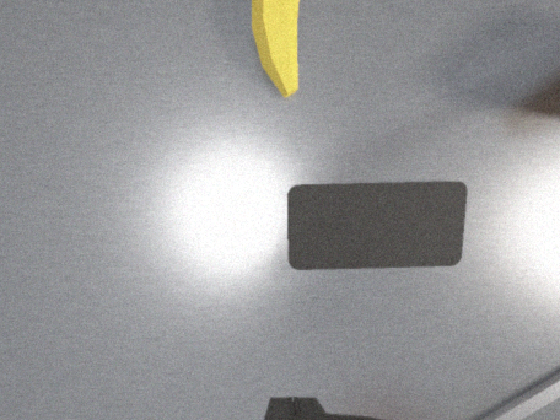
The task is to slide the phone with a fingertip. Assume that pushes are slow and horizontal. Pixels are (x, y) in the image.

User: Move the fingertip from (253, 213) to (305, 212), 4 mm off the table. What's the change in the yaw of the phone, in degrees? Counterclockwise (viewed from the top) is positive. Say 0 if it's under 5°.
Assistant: 0
